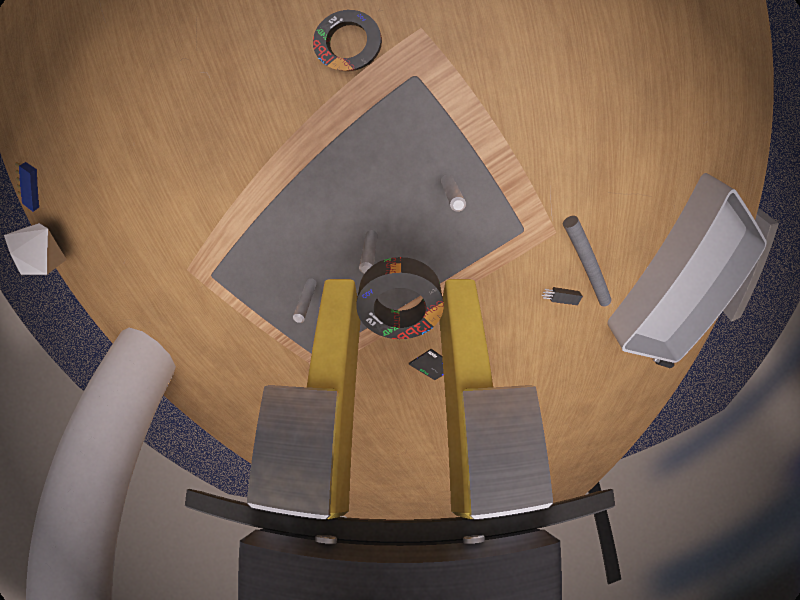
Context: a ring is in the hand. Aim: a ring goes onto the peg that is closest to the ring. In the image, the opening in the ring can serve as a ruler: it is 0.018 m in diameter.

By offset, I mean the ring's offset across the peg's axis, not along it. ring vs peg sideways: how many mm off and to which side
14 mm, right

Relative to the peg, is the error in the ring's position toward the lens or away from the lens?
Toward the lens
